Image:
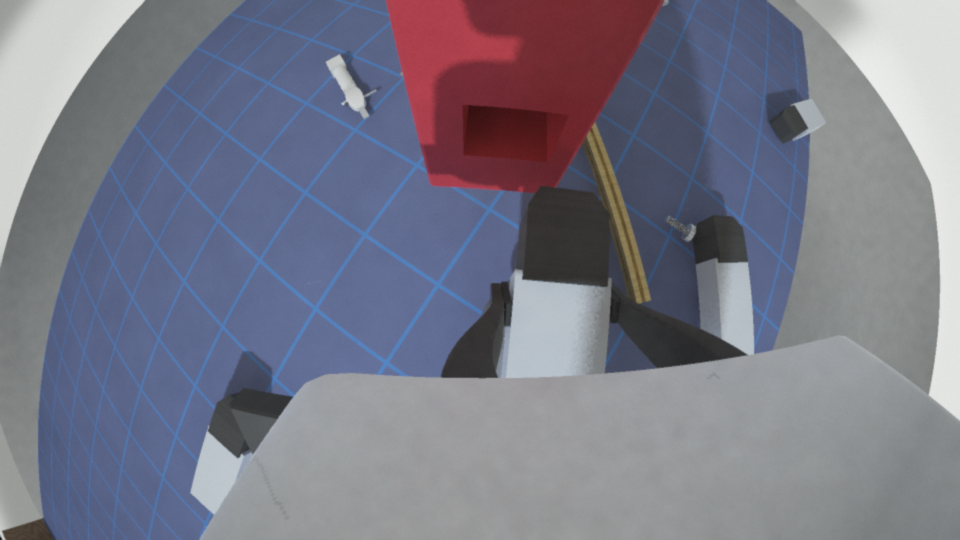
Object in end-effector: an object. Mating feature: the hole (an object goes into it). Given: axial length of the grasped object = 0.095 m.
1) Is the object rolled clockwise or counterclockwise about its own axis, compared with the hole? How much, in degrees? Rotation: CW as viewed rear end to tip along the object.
2.1° counterclockwise

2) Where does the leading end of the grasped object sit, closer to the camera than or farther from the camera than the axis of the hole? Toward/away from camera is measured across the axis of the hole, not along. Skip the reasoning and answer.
Farther

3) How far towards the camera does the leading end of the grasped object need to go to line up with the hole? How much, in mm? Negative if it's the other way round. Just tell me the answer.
20.4

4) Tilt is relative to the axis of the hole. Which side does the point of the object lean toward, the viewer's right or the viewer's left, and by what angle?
The viewer's right, 2.2°

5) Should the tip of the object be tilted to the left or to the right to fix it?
The tip should be tilted to the left.

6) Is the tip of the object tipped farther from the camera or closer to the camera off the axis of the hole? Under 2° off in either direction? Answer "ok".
ok

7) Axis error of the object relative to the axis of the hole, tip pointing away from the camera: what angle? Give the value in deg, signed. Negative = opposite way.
-1.5

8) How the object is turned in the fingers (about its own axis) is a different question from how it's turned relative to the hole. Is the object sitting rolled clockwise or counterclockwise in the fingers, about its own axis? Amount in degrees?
0.0°

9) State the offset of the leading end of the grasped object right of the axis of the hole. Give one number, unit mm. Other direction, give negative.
17.2

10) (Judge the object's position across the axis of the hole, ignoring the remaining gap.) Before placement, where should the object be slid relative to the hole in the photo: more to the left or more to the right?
It should be slid more to the left.

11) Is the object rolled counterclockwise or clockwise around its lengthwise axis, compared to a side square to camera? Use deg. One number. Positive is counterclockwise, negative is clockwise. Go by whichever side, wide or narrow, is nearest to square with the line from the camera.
-12.0
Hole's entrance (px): (510, 136)
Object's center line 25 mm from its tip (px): (558, 267)
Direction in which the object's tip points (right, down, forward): [0.09, -0.98, 0.15]
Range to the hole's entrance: 11.2 cm
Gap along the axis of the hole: 13.0 mm
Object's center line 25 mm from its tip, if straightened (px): (561, 266)
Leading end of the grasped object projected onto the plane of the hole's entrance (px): (560, 166)
